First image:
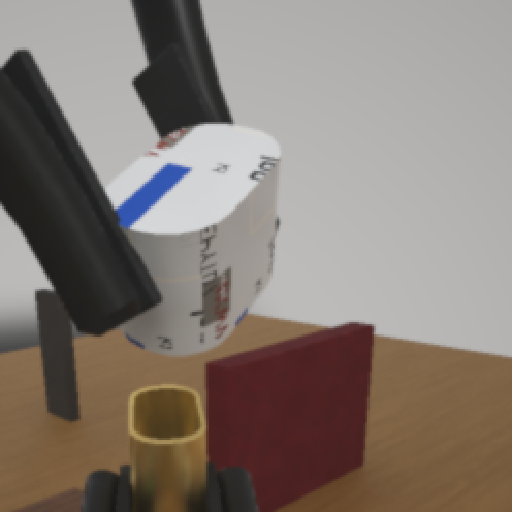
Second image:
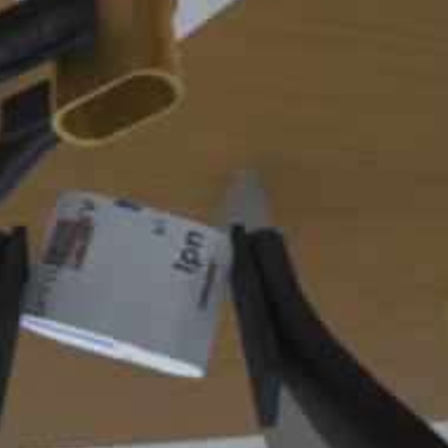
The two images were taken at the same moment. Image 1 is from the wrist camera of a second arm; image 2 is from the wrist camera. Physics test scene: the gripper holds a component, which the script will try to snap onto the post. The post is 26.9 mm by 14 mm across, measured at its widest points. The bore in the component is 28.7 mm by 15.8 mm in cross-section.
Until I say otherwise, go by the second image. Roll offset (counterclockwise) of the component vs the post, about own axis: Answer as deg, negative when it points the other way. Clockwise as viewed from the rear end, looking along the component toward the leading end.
-34

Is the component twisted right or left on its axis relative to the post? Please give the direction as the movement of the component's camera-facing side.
Right

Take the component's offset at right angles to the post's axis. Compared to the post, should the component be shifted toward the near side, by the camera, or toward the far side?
Toward the near side, 5.4 mm.

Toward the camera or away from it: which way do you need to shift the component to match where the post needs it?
Toward

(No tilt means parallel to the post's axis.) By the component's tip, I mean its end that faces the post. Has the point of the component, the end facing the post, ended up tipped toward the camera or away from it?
Toward the camera

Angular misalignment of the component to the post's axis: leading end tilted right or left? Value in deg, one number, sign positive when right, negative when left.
22

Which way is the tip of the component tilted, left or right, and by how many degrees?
Right, 22 degrees

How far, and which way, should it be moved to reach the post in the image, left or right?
3.0 mm left

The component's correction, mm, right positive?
-3.0 mm

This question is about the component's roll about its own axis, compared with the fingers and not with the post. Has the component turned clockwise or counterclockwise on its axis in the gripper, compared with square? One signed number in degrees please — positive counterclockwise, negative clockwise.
1

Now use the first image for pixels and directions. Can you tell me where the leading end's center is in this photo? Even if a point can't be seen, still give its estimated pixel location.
[197, 294]

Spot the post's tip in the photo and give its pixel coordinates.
[165, 411]

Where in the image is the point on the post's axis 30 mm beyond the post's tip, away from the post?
[161, 250]

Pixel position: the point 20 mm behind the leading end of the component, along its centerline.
[193, 188]

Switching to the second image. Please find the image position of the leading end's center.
[146, 224]

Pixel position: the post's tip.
[117, 109]

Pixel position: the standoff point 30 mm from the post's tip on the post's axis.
[131, 251]

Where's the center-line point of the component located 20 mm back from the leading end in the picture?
[112, 332]

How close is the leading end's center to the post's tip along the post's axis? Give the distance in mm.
22.3 mm

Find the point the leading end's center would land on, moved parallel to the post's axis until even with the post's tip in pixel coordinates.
[134, 124]

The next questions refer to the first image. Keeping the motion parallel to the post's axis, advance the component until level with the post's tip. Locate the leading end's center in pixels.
[198, 410]

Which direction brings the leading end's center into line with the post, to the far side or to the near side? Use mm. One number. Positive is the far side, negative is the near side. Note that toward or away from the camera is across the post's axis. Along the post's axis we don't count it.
-0.2
